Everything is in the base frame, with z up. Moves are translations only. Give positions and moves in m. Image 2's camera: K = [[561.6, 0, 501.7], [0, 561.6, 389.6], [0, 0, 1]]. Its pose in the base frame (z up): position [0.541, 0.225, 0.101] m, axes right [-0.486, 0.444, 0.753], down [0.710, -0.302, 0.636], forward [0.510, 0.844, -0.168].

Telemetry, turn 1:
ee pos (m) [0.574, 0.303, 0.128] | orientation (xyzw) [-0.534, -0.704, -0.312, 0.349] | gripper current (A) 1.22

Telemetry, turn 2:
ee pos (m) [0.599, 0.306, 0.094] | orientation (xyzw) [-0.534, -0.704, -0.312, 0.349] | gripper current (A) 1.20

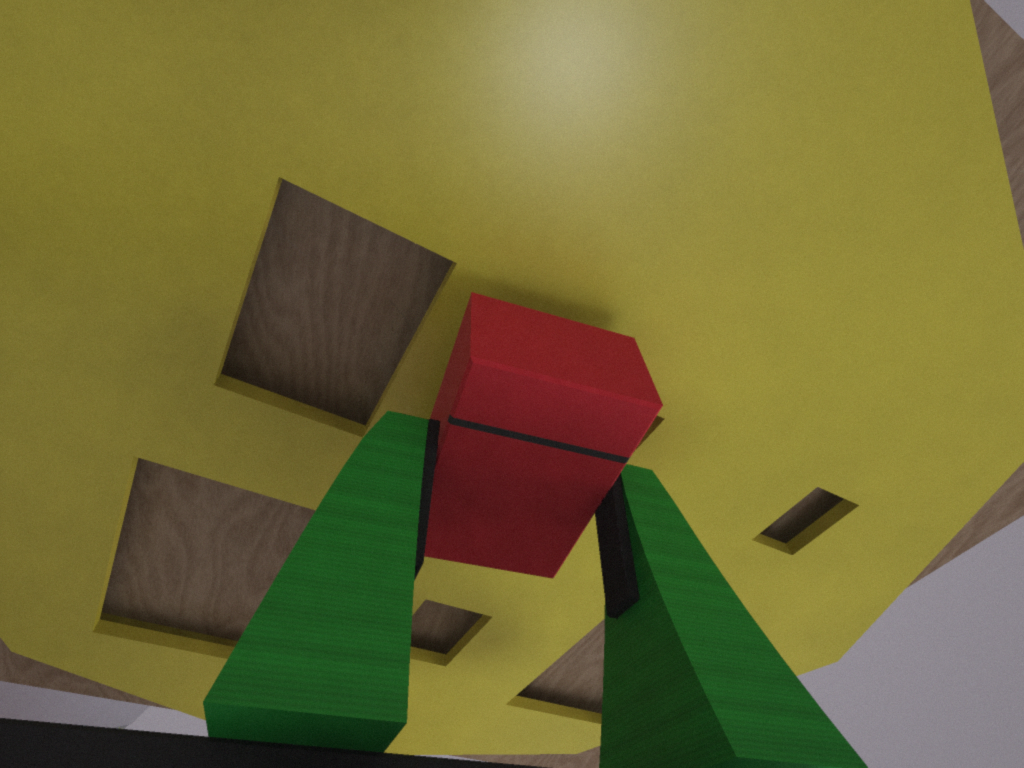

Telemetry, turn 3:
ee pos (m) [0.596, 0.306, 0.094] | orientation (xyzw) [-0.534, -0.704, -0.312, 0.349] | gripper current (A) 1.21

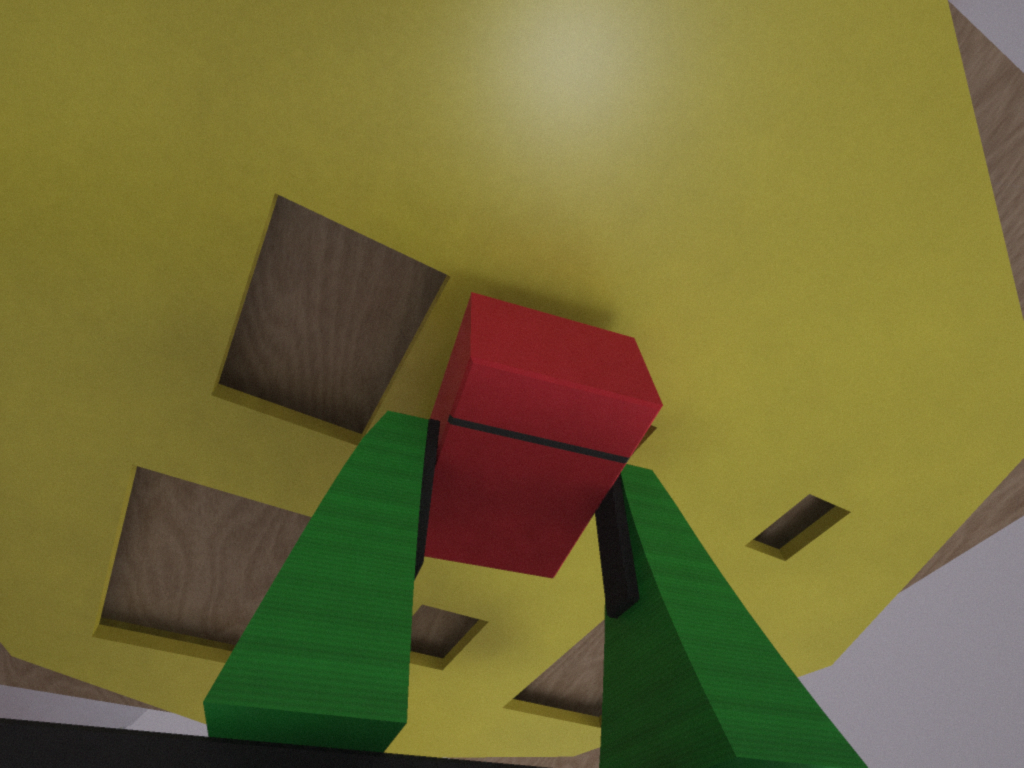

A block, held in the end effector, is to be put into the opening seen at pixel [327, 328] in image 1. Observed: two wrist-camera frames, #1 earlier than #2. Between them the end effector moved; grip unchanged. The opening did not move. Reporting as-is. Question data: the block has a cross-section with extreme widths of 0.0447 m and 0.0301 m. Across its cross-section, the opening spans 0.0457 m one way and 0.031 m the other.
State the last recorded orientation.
[-0.534, -0.704, -0.312, 0.349]
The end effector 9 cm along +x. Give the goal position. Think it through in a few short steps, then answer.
Now at [0.596, 0.306, 0.094]
Move by [0.090, 0.000, 0.000]
x: 0.596 + 0.090 = 0.686
y: 0.306 + 0.000 = 0.306
z: 0.094 + 0.000 = 0.094
Final answer: [0.686, 0.306, 0.094]
